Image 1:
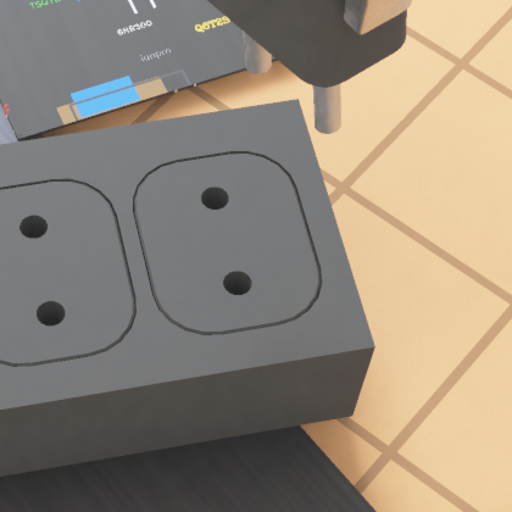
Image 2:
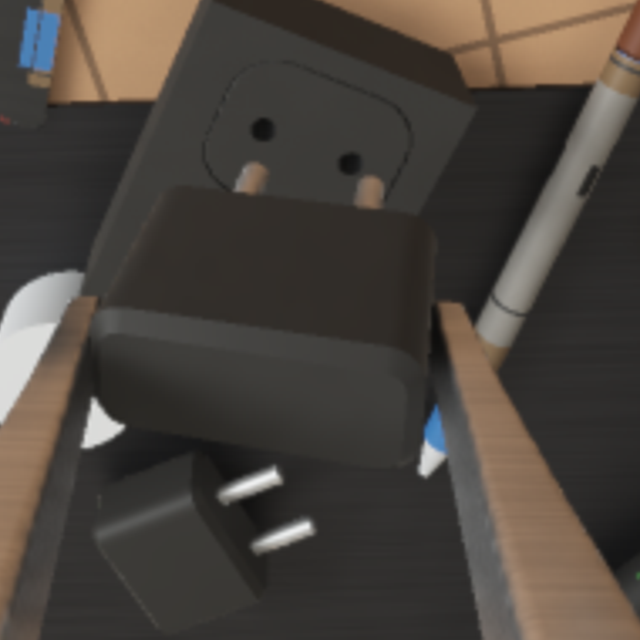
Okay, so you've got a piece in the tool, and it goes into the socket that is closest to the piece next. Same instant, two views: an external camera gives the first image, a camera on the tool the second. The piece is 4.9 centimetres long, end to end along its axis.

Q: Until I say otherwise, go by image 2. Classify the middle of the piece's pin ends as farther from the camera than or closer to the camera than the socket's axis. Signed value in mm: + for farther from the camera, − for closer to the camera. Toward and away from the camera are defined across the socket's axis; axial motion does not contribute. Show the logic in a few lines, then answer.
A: Image 2: tip at [313, 179], socket at [307, 147]
Image 1: tip at [292, 96], socket at [226, 240]
Let g be the gap along the axis, d the offset away from image 2's camera, and s the offset to the right in image 2
s ≈ 0.5 mm
In image 2 it looks 5.3 mm out along the axis: 0.48 g + 0.88 d = 5.3
In image 1 it looks 24.7 mm out along the axis: 0.56 g - 0.61 d - 0.56 s = 24.7
Solving: g = 32.1 mm, d = -11.5 mm
Answer: -11.5

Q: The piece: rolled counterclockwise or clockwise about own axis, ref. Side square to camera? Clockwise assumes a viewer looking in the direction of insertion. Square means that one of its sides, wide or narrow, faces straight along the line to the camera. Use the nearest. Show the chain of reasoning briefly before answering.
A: Across its tip, its midline runs from [243, 171] to [384, 187]
Square to the camera, that would run from [245, 158] to [381, 200]
So it's rolled about 12° counterclockwise
Answer: Counterclockwise

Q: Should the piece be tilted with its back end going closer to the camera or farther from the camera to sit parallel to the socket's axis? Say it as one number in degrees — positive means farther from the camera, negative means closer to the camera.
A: -1

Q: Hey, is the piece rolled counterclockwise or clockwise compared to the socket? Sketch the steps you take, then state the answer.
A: Across its tip, its midline runs from [243, 171] to [384, 187]
Matched to the socket, that would run from [249, 148] to [377, 210]
So it's rolled about 23° counterclockwise
Answer: Counterclockwise

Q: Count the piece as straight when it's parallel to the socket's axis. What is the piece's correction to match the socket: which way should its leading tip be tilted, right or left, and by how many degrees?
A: Left, 12 degrees

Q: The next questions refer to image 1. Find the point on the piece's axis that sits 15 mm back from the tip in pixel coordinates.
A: [288, 24]

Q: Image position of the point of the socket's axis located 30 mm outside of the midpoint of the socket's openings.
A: [238, 137]

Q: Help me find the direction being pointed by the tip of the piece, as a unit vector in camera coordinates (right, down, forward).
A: [0.15, 0.56, 0.82]

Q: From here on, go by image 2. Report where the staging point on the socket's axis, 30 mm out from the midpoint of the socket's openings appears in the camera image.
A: [314, 232]

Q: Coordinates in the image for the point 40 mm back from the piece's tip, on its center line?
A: [263, 349]

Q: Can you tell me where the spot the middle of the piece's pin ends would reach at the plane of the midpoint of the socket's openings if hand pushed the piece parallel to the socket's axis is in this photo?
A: [305, 94]

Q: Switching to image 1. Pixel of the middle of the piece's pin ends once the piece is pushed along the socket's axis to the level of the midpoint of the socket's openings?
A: [273, 209]

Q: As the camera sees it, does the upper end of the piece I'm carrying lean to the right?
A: No

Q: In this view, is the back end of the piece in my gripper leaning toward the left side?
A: Yes
